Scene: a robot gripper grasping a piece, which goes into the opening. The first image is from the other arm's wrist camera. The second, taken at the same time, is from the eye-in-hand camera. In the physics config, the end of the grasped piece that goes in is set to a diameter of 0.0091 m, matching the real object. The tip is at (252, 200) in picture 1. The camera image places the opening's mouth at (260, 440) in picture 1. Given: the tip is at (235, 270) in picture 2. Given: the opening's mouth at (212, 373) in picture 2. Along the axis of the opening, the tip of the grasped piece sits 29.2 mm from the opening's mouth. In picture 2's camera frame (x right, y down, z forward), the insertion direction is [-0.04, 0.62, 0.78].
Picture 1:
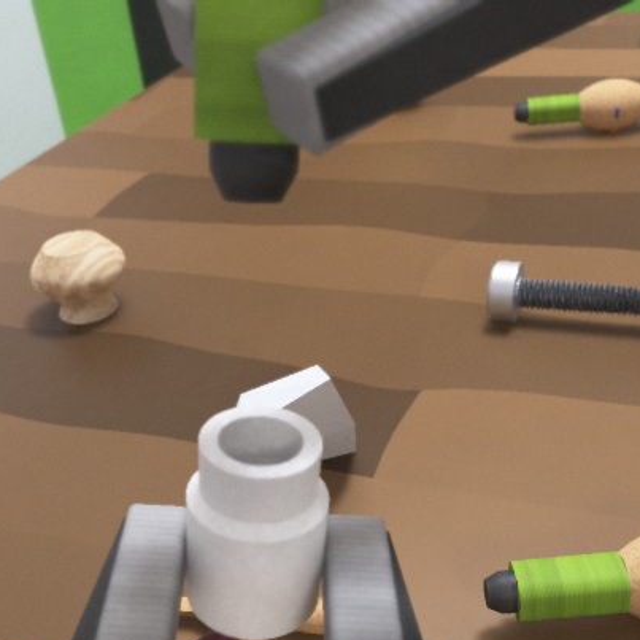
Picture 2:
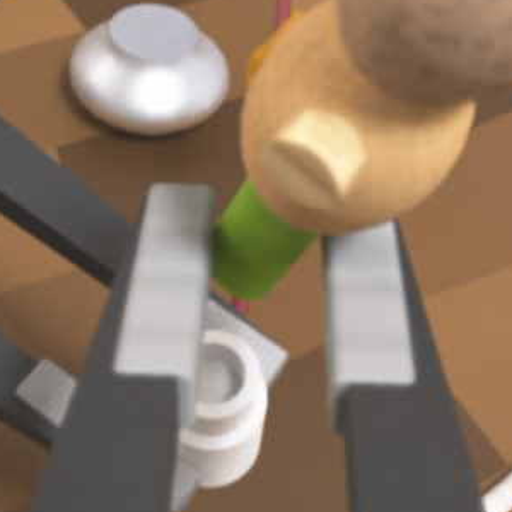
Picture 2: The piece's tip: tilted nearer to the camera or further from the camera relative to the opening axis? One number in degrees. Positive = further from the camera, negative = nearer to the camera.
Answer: 8

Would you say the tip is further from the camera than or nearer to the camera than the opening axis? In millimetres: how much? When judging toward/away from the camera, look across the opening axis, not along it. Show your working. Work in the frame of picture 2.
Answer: Picture 2: tip at (235, 270), opening at (212, 373)
Picture 1: tip at (252, 200), opening at (260, 440)
Let g be the gap along the axis, d the offset away from picture 2's camera, and s the offset to the right in picture 2
s ≈ 2.2 mm
In picture 2 it looks 13.6 mm out along the axis: 0.43 g + 0.9 d - 0.01 s = 13.6
In picture 1 it looks 24.5 mm out along the axis: 0.81 g - 0.3 d + 0.5 s = 24.5
Solving: g = 29.3 mm, d = 1.1 mm
Final answer: Further, 1.1 mm

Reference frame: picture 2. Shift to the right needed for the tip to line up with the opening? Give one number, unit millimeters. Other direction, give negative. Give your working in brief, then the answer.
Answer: Tip at (235, 270), opening at (212, 373)
Gap along the axis ≈ 29.2 mm
Pushed straight in, it lands at (227, 367)
Its miss has a component of 14.2 px to the right
Scale that way ≈ 6.41 px/mm
Offset = 14.2 / 6.41 = 2.2 mm
Final answer: -2.2

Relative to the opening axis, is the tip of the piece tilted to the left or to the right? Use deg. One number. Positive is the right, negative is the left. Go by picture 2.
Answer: -14
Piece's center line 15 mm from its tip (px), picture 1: (258, 41)
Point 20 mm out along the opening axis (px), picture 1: (268, 288)
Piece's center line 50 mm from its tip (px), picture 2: (385, 74)
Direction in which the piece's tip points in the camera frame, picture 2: [-0.28, 0.47, 0.84]
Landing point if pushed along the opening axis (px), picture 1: (243, 432)

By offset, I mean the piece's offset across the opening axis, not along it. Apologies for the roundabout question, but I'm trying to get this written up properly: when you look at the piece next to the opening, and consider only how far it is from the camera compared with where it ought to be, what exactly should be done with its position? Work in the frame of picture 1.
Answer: Move it closer to the camera

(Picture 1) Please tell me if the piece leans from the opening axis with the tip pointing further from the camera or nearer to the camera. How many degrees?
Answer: Nearer, 16 degrees

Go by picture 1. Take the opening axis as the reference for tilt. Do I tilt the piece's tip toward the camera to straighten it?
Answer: No.
